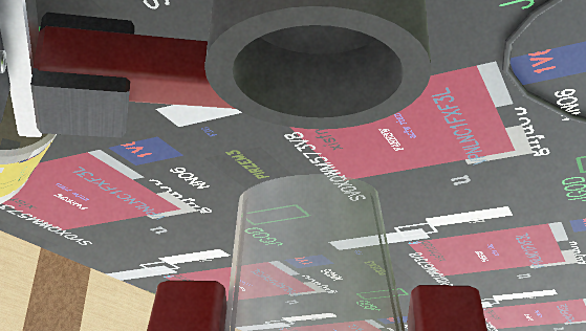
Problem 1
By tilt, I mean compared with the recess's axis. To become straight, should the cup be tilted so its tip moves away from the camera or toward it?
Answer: It should be tilted so its tip moves away from the camera.

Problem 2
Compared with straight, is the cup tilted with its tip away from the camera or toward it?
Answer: It's tilted with its tip toward the camera.

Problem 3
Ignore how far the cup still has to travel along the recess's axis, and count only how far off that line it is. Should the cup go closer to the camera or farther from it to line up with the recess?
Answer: Closer

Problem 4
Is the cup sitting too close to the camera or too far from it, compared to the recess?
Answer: Too far

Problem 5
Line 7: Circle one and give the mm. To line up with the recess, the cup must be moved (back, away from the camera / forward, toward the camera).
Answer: Forward, toward the camera, 13.0 mm

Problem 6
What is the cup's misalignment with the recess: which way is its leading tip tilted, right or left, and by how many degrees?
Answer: Left, 4 degrees

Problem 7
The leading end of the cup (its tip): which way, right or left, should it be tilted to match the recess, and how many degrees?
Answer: Right, 4°

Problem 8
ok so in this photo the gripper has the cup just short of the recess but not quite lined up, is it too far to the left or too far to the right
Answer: too far to the left

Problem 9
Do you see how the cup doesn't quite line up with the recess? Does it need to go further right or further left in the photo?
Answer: It needs to go further right.

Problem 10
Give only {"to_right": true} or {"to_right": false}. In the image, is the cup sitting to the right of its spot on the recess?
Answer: {"to_right": false}
